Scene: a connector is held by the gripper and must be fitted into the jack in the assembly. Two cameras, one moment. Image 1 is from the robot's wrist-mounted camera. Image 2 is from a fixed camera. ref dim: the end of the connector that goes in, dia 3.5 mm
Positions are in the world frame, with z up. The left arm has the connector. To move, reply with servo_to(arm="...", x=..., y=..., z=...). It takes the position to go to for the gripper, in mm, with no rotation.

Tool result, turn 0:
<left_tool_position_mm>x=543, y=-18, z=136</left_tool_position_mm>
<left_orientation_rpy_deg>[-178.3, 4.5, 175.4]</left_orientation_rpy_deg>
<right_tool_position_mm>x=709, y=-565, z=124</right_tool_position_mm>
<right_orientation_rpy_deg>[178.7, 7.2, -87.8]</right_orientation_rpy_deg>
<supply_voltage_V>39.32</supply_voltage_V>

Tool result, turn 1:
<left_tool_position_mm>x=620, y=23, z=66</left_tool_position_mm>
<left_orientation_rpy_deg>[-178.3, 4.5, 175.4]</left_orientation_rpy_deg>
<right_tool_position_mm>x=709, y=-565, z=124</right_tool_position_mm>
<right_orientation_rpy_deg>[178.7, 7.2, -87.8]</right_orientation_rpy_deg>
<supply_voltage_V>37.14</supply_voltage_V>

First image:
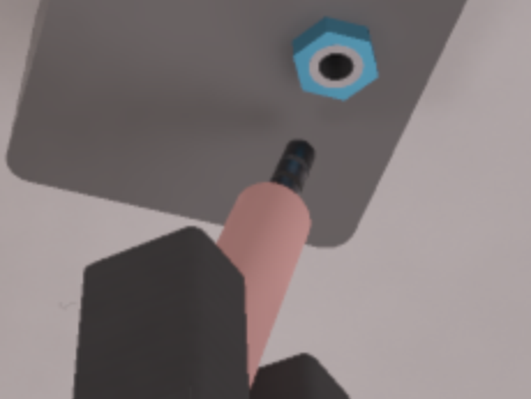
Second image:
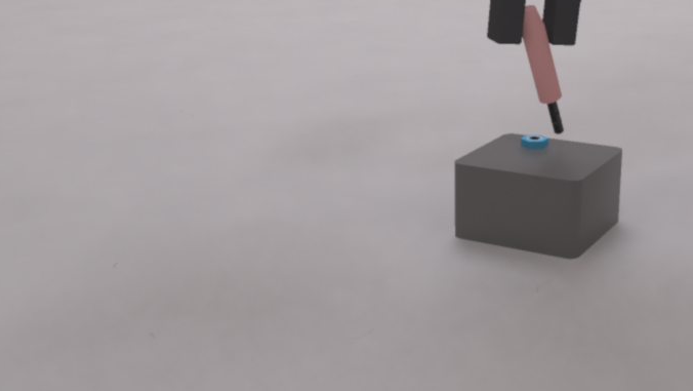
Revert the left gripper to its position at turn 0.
servo_to(arm="left", x=543, y=-18, z=136)
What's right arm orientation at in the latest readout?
[178.7, 7.2, -87.8]
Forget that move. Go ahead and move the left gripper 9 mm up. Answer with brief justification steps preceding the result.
Now at x=620, y=23, z=66
Move by x=0, y=0, z=9
x: 620 + 0 = 620
y: 23 + 0 = 23
z: 66 + 9 = 75
Final answer: servo_to(arm="left", x=620, y=23, z=75)
